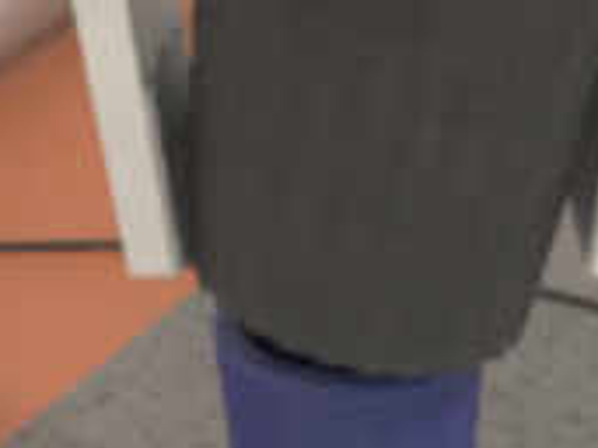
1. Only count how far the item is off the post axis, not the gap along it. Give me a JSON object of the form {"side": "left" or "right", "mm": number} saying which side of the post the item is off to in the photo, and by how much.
{"side": "right", "mm": 1}
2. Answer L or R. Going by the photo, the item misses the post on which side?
R
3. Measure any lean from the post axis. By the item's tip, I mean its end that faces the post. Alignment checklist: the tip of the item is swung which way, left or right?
left
